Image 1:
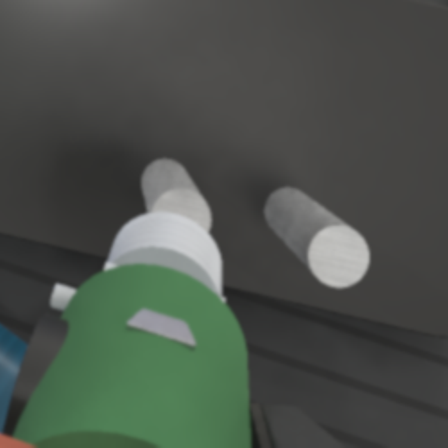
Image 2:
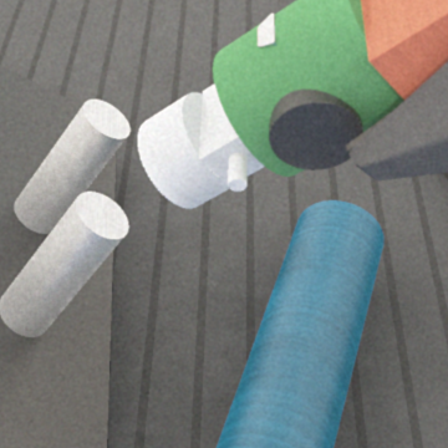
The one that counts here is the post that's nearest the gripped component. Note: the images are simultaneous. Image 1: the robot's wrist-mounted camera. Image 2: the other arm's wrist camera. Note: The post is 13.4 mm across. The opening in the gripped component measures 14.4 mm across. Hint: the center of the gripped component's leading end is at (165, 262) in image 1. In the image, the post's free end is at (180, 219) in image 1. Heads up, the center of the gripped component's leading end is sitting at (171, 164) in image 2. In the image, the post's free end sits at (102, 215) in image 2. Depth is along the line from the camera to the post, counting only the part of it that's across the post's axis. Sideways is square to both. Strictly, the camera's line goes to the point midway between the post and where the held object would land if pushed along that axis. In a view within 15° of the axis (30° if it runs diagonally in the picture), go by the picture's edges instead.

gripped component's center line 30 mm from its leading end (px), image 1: (143, 389)
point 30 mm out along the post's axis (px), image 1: (201, 267)
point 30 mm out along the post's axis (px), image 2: (177, 120)
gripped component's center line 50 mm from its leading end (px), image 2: (383, 37)
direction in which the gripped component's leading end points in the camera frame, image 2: [-0.73, 0.43, 0.52]
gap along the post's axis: 23.3 mm
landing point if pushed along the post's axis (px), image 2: (112, 235)
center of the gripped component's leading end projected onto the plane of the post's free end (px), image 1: (155, 226)
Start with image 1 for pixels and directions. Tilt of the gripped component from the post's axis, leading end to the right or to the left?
right
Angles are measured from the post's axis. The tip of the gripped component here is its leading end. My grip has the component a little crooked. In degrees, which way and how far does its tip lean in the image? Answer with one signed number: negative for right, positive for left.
-15°
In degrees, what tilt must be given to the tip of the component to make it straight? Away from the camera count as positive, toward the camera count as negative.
+9°
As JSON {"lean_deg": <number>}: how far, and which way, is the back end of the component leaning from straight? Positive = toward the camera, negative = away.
{"lean_deg": -9}
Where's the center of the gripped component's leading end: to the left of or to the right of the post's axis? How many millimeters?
left, 5.7 mm
